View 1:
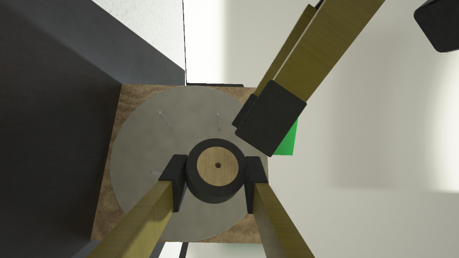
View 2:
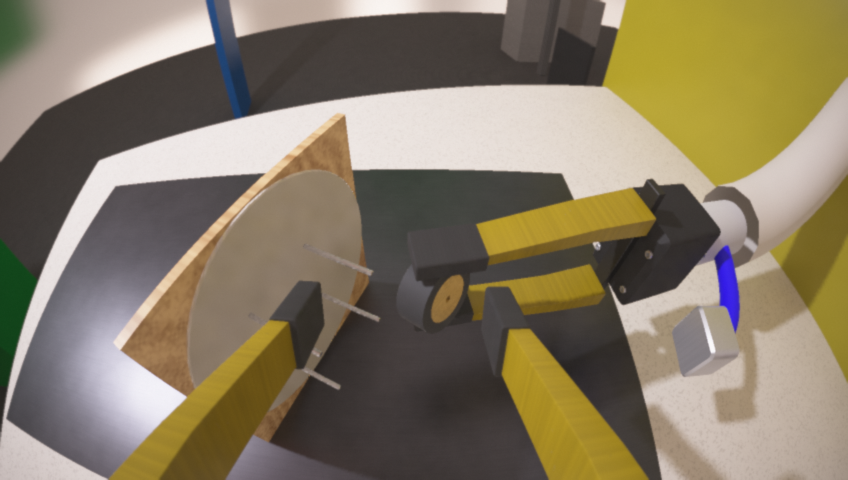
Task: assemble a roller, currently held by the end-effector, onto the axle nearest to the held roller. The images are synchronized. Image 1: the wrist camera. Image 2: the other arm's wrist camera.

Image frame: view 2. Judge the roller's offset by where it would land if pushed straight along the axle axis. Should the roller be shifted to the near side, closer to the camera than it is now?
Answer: Yes
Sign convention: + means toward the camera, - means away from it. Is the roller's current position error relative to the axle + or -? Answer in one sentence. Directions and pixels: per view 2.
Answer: The error is -.
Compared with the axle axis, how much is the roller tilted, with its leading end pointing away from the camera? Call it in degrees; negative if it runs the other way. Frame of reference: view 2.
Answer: 18
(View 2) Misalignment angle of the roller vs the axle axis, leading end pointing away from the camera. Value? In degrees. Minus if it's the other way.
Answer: 18
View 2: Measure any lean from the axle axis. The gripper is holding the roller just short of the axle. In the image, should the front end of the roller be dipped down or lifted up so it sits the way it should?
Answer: down
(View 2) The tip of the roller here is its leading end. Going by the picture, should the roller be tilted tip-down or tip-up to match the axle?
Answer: tip-down
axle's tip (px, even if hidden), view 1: (215,172)
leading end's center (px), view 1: (213,175)
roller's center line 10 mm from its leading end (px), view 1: (216,169)
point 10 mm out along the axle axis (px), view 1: (214,171)
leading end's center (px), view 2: (421,284)
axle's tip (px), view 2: (372,273)
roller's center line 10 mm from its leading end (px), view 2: (437,293)
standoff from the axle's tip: 25.2 mm
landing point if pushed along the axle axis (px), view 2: (376,267)
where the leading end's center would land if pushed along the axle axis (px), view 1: (215,178)
